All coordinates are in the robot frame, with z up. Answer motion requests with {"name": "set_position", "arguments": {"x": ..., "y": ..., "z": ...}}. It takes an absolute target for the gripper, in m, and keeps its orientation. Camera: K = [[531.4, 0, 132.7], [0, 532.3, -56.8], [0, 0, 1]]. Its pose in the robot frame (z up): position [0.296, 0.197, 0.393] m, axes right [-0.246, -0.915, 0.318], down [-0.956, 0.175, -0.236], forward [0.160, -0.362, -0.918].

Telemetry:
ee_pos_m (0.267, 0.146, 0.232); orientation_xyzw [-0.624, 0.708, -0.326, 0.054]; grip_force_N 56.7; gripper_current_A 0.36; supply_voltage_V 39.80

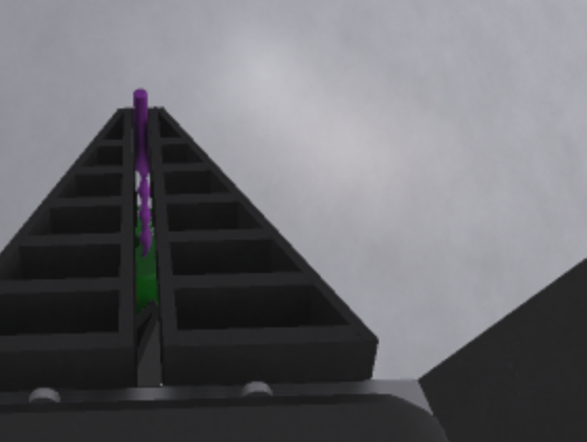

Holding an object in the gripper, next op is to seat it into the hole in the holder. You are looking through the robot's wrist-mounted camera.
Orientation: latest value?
[-0.624, 0.708, -0.326, 0.054]
